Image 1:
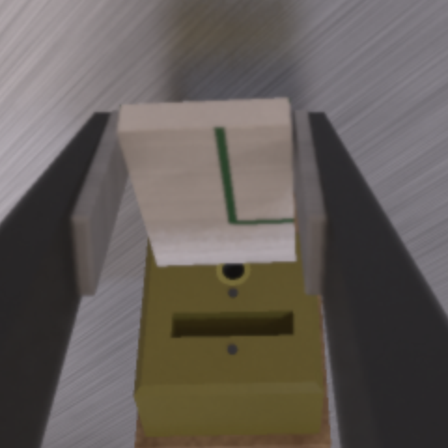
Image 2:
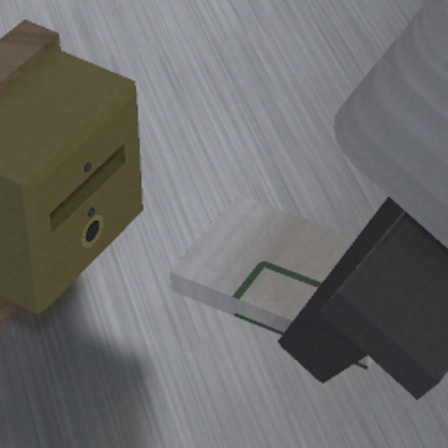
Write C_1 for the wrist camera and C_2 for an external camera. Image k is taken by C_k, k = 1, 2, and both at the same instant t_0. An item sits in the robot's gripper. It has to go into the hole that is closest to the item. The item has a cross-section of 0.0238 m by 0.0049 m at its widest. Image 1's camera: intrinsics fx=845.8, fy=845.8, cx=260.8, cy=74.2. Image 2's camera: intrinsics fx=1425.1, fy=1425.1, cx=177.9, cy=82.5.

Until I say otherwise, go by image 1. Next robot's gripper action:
Swing the item's tail end 2° to the right and 3° away from the viewer, pivoting on its leading end. Then guide it straight in.
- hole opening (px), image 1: (232, 324)
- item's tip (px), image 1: (226, 251)
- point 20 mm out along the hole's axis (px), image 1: (228, 272)
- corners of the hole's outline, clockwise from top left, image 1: (172, 313), (293, 310), (294, 335), (170, 337)
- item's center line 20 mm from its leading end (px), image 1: (216, 190)
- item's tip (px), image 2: (204, 241)
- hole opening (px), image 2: (88, 187)
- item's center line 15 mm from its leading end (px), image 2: (274, 267)
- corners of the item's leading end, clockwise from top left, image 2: (235, 193), (237, 212), (171, 290), (169, 271)
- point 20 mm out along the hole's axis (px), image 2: (172, 226)
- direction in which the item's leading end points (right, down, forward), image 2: [-0.84, -0.27, 0.47]
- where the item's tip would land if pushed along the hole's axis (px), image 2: (88, 187)
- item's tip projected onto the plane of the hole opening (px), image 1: (232, 324)

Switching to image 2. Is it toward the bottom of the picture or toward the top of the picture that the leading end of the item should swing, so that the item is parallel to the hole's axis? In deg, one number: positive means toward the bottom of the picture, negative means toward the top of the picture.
-4

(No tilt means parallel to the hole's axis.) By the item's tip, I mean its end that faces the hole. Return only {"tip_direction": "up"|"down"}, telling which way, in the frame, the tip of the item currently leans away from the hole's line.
{"tip_direction": "down"}

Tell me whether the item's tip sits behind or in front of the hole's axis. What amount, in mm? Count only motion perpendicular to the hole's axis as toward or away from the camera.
0.0 mm

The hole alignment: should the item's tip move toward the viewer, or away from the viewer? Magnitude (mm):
0.0 mm
